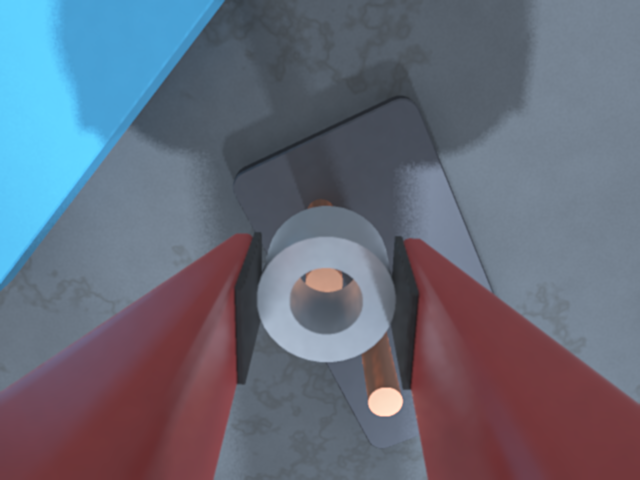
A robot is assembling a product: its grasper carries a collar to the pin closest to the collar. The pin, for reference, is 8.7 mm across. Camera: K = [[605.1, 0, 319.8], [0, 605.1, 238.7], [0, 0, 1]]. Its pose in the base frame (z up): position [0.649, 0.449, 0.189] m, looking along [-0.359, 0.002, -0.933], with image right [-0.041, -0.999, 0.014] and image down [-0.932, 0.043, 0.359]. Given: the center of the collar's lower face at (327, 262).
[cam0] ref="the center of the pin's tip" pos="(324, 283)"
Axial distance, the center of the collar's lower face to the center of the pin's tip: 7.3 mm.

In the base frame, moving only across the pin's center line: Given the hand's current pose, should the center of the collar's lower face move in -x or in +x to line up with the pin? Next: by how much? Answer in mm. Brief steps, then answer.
Move right ≈ -1.0 mm, along [0.01, -1.00, 0.00]
Move away from the camera ≈ 8.4 mm, along [-1.00, -0.01, 0.00]
x: -1.0 × 0.01 + 8.4 × -1.0 = -8.4 mm
Final answer: 8.4 mm -x

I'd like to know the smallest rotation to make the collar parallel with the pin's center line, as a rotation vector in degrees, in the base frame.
[2, -1, 0]

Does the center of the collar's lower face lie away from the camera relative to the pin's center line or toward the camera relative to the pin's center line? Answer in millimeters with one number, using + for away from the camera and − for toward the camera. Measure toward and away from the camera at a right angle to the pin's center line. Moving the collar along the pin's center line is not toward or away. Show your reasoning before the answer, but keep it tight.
Leading end at (327, 262), pin at (324, 283)
Gap along the axis ≈ 7.3 mm
Pushed straight on, it lands at (326, 250)
Its miss has a component of 33.0 px toward the camera
Scale that way ≈ 3.94 px/mm
Offset = 33.0 / 3.94 = 8.4 mm
Final answer: -8.4

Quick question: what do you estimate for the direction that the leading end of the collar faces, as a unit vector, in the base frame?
[-0.02, -0.04, -1.00]

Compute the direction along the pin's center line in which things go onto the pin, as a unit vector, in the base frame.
[0.00, 0.00, -1.00]

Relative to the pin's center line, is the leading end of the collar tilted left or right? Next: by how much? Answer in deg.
2° right

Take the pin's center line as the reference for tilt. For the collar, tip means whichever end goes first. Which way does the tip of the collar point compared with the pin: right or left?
Right

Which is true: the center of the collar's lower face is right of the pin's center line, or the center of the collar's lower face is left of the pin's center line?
Right

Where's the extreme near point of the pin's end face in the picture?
(323, 266)

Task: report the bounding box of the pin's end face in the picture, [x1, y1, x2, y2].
[305, 266, 342, 299]

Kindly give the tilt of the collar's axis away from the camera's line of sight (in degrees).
22

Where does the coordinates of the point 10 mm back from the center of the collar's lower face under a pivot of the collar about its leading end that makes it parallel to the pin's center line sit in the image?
(328, 282)
